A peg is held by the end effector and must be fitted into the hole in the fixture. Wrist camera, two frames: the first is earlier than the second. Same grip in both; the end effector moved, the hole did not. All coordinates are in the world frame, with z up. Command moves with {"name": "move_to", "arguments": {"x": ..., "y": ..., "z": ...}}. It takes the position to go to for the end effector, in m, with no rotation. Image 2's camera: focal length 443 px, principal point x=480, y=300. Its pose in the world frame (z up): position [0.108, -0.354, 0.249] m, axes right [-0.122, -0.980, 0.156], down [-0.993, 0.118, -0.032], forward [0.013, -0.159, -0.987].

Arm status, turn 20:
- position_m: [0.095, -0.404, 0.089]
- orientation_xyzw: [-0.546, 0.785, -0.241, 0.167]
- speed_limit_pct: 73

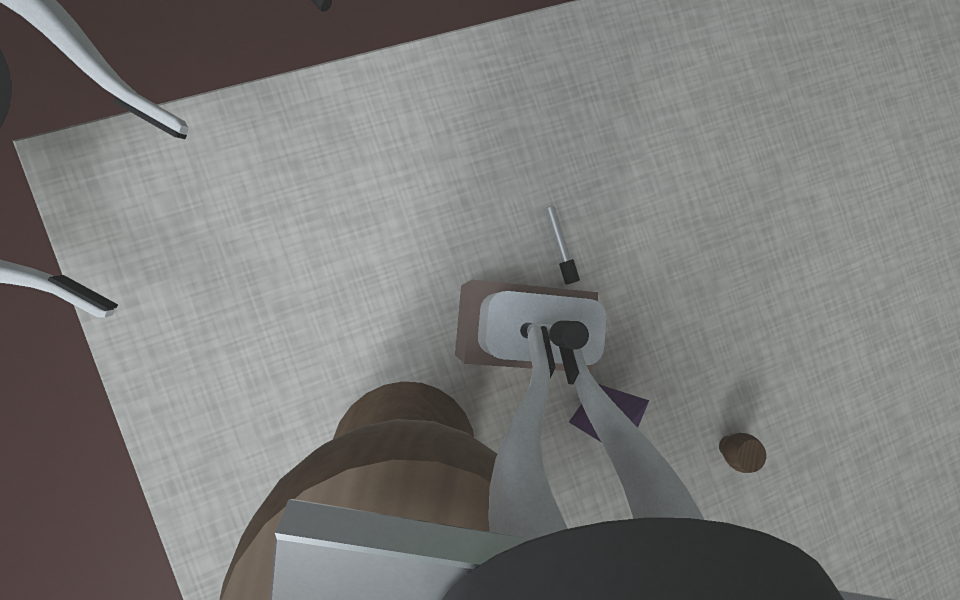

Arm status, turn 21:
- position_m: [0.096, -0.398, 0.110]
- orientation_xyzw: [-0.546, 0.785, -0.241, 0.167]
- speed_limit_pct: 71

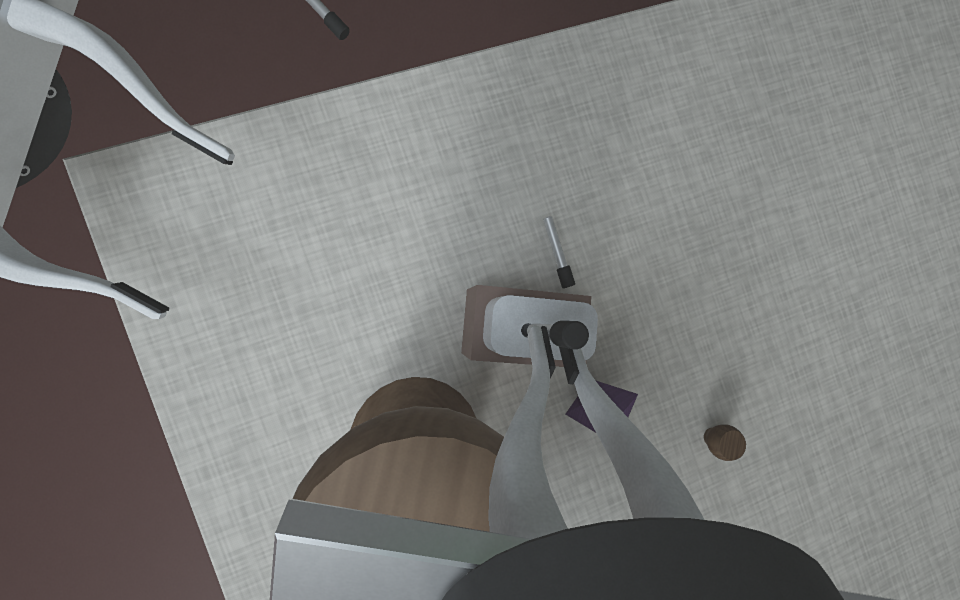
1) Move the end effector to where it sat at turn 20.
{"name": "move_to", "arguments": {"x": 0.095, "y": -0.404, "z": 0.089}}
